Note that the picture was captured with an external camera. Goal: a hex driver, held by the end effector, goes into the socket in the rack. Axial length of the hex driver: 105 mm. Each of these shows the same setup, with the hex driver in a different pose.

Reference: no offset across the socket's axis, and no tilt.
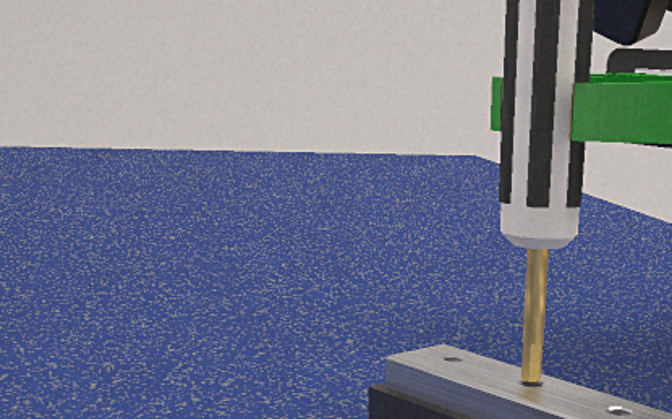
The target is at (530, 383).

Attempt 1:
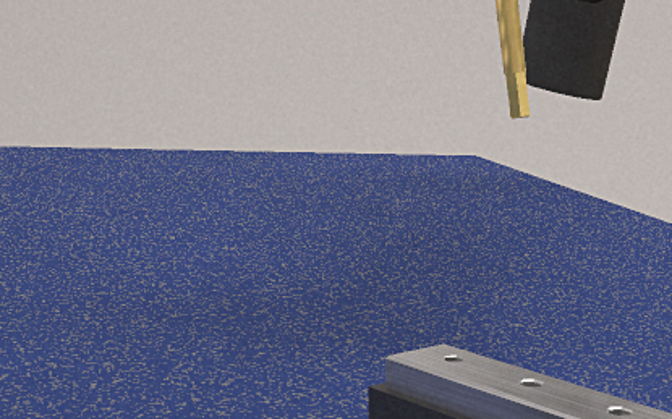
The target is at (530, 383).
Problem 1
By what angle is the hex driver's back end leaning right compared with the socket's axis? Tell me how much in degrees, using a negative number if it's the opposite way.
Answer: -10

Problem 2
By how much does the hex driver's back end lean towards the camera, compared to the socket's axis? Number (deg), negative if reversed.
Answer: -3

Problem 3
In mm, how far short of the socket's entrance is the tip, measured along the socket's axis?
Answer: 62.8 mm

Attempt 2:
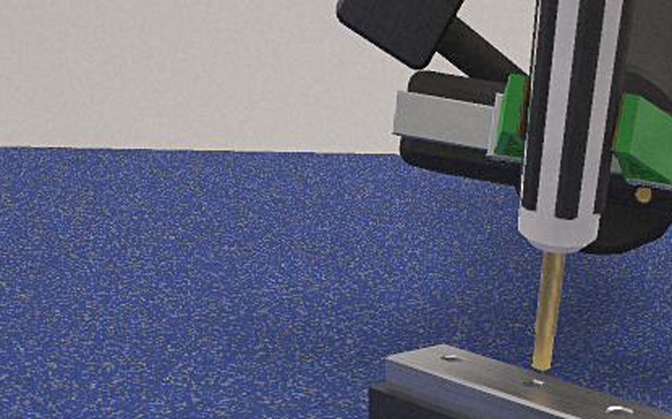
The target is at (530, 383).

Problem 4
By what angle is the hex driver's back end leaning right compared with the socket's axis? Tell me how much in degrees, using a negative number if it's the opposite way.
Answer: +3

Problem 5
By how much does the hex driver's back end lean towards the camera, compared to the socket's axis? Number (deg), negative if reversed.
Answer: +15

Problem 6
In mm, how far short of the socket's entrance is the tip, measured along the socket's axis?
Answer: 3.8 mm

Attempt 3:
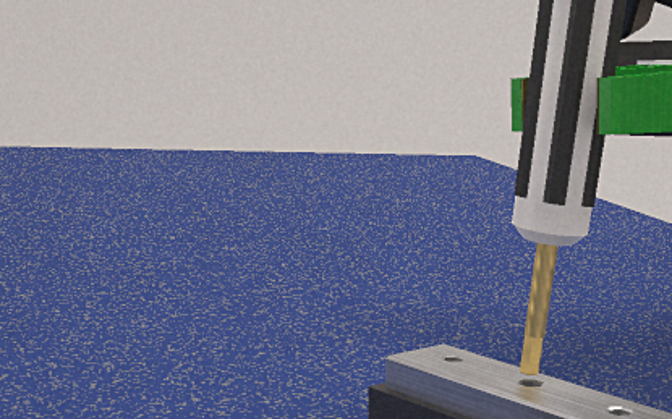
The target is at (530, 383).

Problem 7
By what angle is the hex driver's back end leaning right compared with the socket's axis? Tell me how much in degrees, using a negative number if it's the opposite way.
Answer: +5

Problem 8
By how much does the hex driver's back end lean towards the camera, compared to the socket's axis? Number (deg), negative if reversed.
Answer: 0

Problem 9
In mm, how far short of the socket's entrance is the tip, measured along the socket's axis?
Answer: 1.5 mm

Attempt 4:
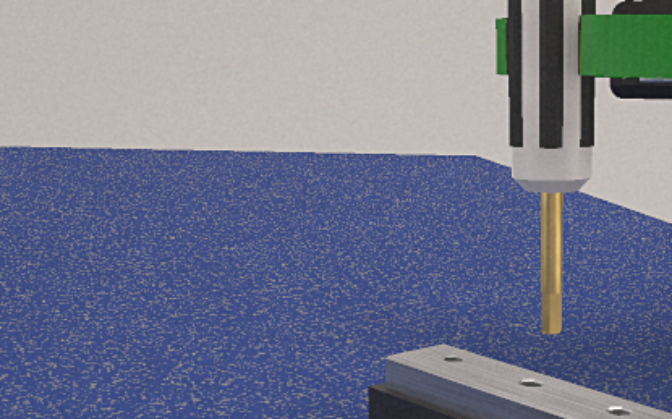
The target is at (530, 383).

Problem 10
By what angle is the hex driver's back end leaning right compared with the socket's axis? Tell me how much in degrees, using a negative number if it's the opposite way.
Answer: -3

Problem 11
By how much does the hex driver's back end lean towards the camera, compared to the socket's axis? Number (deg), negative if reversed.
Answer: 0

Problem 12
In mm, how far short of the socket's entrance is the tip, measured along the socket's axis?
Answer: 14.1 mm

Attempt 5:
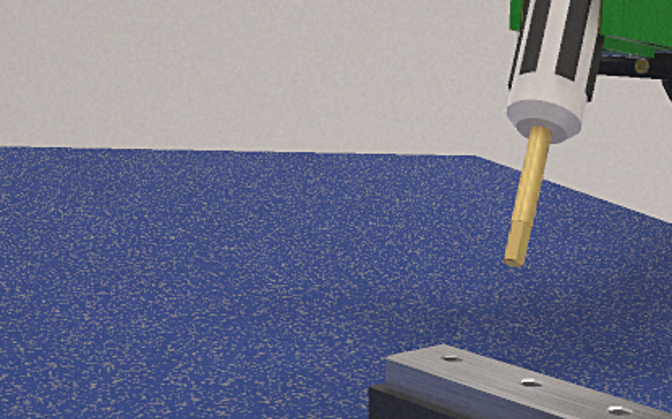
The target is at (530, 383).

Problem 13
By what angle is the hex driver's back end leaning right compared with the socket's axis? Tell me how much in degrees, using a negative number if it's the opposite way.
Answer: +9

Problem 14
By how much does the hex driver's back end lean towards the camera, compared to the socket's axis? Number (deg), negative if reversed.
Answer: -30

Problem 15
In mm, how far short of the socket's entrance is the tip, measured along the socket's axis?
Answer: 30.8 mm

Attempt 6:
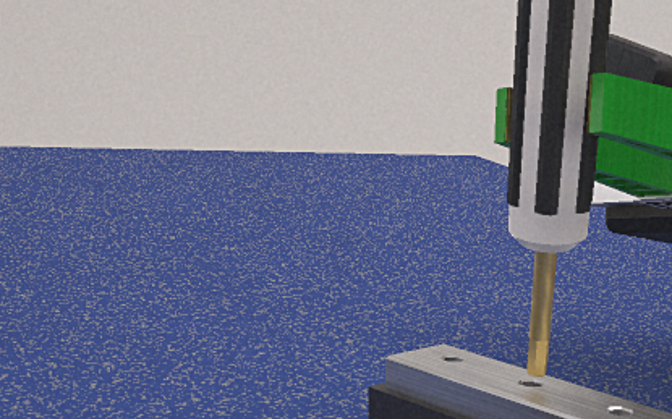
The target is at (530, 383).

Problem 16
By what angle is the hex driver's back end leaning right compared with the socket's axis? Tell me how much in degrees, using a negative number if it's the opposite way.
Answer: +1

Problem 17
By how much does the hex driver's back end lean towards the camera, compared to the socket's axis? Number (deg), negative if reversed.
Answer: +9

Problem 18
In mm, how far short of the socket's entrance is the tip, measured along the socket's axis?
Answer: 2.5 mm
